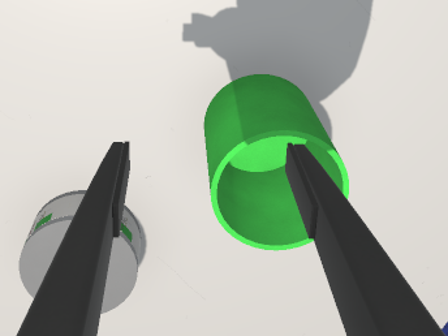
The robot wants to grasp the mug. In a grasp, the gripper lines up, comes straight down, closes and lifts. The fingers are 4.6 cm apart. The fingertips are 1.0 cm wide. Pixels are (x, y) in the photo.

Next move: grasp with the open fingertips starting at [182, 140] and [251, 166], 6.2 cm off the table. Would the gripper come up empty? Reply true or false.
false
